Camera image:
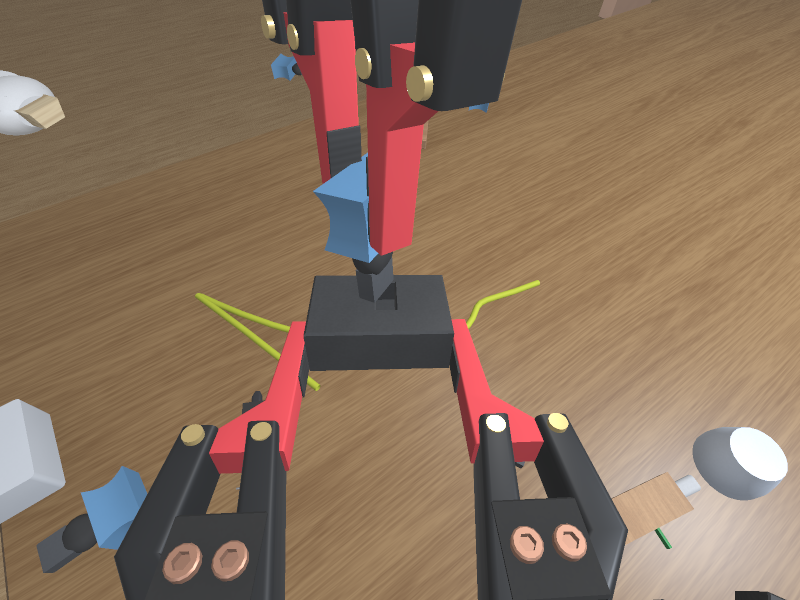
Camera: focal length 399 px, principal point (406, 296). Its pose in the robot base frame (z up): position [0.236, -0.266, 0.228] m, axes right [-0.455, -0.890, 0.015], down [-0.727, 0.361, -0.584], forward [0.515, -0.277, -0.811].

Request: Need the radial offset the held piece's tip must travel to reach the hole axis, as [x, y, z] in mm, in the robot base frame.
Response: [-0.2, -2.8, -0.3]
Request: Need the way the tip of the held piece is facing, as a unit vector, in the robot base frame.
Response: [-0.22, 0.06, -0.97]
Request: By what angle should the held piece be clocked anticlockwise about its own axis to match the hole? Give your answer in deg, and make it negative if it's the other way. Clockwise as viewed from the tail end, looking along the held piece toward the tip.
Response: 30
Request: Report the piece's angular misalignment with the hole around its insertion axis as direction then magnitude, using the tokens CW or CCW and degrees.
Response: CW 30
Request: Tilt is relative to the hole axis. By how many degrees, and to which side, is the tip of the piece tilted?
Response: 4° to the right
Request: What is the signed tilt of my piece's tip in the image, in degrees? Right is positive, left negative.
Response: 4°
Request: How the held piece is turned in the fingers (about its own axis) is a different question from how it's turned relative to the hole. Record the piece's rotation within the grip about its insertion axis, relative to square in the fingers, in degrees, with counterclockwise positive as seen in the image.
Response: +28°
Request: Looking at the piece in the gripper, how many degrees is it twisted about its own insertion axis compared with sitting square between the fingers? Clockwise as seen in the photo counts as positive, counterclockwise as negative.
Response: -28°
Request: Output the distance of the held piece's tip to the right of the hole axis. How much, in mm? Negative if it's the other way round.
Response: -3
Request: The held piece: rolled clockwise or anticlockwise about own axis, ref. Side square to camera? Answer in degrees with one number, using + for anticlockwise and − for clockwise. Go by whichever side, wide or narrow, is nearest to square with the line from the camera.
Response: -33
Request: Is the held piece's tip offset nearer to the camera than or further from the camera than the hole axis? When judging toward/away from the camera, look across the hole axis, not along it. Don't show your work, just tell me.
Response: Nearer
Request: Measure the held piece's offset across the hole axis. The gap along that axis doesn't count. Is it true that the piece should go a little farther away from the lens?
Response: Yes
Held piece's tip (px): (377, 289)
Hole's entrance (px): (385, 295)
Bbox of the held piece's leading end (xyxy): [360, 276, 392, 302]
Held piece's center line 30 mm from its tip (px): (368, 199)
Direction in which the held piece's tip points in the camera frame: [0.03, 0.75, 0.66]
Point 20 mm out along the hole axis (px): (385, 240)
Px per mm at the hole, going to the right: 3.2
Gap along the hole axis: 3 mm
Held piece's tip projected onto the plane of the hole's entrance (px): (377, 297)
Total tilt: 4°
